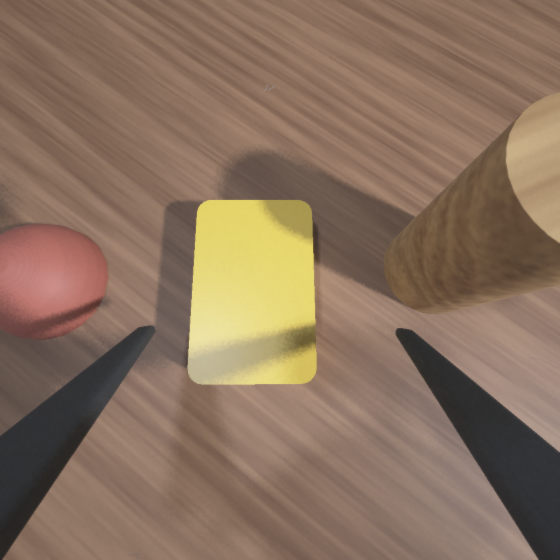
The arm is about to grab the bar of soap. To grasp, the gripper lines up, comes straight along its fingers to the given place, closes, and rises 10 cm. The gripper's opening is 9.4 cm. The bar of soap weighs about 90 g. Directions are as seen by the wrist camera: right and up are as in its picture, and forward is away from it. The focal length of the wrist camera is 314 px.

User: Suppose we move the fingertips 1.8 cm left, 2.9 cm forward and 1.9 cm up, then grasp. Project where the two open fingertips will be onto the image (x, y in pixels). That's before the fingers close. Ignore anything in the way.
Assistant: (141, 280) and (336, 283)

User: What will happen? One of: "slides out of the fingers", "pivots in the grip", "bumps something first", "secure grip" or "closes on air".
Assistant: secure grip

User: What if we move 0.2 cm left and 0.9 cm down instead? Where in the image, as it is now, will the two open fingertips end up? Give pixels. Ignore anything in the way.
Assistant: (151, 353) and (391, 355)

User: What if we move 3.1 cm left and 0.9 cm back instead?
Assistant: (59, 333) and (318, 335)
